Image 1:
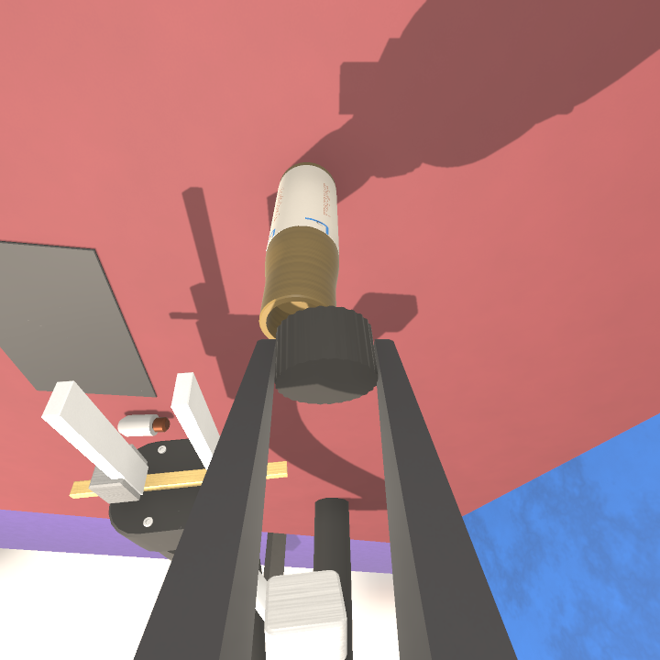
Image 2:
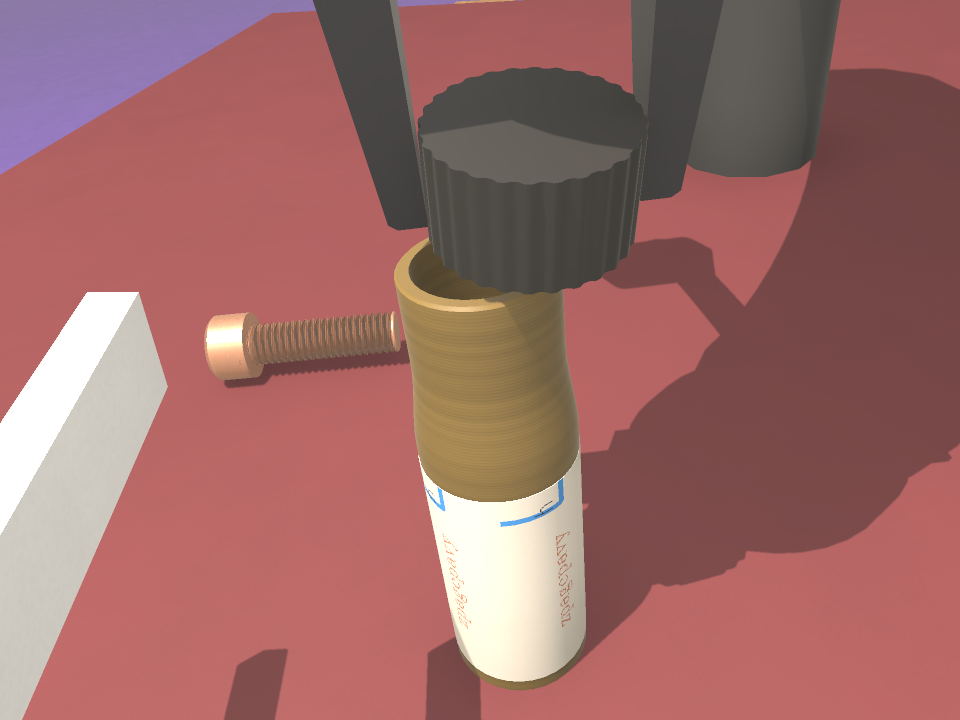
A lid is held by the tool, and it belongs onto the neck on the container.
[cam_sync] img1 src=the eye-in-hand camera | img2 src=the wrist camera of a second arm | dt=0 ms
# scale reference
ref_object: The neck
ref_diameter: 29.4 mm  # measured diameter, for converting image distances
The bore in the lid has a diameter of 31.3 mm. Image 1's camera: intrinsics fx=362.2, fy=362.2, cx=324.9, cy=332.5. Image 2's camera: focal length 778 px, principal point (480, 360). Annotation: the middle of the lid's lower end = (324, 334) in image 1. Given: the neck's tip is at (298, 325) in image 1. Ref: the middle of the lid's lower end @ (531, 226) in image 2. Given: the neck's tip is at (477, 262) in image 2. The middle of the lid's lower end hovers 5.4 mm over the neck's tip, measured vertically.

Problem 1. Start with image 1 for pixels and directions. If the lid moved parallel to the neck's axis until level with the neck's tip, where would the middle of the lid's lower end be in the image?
(324, 324)
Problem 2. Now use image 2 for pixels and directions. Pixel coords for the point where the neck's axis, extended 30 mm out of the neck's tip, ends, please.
(456, 88)
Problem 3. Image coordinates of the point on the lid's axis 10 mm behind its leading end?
(531, 175)
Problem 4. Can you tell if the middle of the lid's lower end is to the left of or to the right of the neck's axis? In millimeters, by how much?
9.8 mm right
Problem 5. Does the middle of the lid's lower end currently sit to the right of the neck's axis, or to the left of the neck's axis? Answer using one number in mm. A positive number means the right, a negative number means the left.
9.8
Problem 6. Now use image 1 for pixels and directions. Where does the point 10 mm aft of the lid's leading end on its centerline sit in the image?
(325, 358)
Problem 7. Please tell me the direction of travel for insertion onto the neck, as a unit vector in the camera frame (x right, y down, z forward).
[0.00, -0.73, 0.68]
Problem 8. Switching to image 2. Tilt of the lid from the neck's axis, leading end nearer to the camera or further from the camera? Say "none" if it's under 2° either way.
Further
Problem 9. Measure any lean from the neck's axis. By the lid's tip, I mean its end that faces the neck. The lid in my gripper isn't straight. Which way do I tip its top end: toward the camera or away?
Away from the camera.
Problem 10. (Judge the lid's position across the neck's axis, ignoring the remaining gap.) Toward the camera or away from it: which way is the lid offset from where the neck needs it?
Away
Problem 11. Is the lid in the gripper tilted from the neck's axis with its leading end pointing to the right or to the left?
Left
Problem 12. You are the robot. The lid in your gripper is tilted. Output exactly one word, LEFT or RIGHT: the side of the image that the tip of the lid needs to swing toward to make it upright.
RIGHT
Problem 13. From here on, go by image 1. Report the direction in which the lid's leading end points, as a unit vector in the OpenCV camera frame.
[-0.05, -0.83, 0.55]
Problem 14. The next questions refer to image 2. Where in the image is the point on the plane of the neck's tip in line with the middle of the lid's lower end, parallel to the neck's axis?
(533, 254)
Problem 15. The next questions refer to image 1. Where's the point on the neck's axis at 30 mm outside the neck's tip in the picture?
(293, 392)
